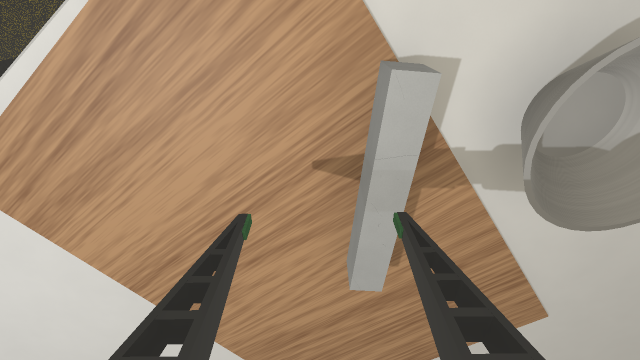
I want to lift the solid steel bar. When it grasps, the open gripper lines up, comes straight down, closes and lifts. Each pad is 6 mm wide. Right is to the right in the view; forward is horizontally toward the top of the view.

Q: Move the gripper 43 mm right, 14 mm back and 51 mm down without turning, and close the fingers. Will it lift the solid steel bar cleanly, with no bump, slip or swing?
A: Yes
